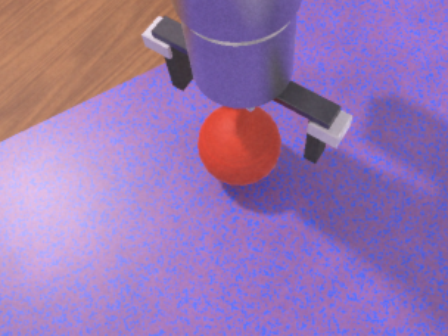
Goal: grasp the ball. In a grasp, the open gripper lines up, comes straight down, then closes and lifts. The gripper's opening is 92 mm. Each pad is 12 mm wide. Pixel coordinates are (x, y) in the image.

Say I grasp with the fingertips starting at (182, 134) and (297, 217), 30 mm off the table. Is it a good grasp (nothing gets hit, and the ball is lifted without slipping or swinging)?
No.
